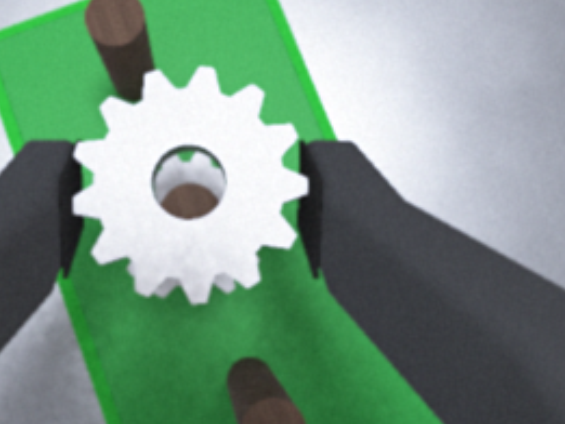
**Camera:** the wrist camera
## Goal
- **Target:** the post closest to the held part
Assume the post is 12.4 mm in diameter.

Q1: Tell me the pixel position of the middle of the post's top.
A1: [190, 214]

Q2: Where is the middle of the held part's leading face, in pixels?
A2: [189, 187]

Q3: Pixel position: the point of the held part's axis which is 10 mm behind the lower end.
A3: [188, 182]

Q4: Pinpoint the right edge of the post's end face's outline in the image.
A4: [222, 214]

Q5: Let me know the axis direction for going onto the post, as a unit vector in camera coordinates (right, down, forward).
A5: [0.00, 0.20, 0.98]

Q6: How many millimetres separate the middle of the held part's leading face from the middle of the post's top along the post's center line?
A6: Can't tell exactly from nearly end-on: roughly 11 to 28 mm. A look from the side would settle it.

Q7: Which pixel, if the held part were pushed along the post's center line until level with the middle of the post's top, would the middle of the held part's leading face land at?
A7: [190, 192]

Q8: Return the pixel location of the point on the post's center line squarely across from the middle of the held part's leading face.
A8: [190, 211]

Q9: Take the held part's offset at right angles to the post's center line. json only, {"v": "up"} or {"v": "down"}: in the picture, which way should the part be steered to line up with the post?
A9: {"v": "down"}

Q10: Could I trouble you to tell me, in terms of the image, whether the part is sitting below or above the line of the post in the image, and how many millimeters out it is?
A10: Above, 4.3 mm

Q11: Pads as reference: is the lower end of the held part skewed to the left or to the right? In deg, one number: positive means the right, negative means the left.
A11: +1.0
